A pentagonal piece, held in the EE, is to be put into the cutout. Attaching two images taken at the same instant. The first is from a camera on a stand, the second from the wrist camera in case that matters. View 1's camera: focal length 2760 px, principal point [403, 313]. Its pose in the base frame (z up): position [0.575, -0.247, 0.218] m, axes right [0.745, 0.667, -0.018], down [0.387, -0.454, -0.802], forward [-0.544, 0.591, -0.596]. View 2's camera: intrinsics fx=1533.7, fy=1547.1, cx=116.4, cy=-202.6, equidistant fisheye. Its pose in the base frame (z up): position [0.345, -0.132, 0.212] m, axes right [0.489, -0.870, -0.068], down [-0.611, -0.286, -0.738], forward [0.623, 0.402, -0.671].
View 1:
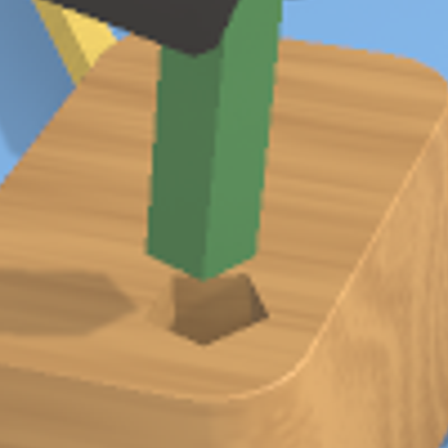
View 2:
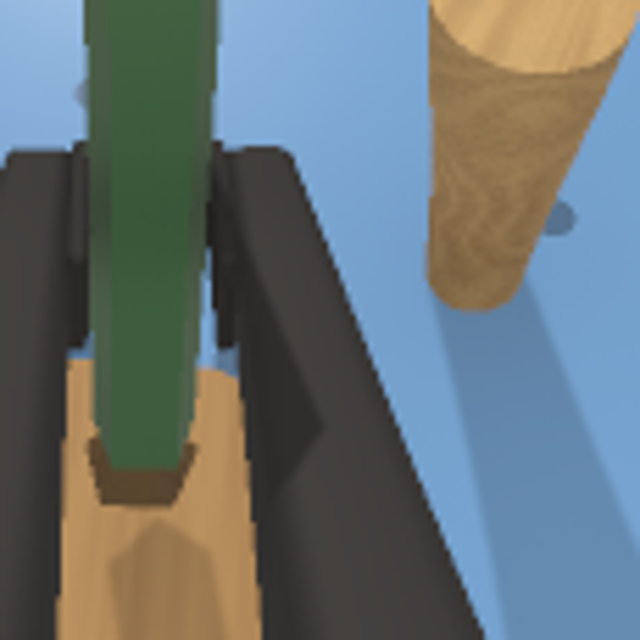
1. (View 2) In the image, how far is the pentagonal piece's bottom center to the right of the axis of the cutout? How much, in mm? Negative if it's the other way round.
0.8
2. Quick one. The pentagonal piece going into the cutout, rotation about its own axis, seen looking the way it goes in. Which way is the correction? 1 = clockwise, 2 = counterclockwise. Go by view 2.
1
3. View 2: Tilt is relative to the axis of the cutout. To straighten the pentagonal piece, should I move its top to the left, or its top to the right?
Top to the left
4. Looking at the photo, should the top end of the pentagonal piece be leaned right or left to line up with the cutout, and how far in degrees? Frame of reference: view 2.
Left, 4.8°
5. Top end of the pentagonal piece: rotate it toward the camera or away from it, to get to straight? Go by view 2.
Toward
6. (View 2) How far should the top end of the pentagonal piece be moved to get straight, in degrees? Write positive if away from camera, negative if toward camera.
-8.2°
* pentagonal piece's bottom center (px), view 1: [200, 245]
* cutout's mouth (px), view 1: [207, 306]
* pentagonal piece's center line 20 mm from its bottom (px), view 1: [213, 91]
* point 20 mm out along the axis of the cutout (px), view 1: [195, 146]
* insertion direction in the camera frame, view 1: [0.02, 0.80, 0.60]
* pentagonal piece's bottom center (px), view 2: [143, 432]
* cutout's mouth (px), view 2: [140, 462]
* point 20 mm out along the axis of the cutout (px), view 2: [129, 387]
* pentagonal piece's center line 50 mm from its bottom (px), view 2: [150, 114]
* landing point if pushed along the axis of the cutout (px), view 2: [147, 462]
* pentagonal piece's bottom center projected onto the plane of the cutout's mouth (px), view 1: [205, 311]
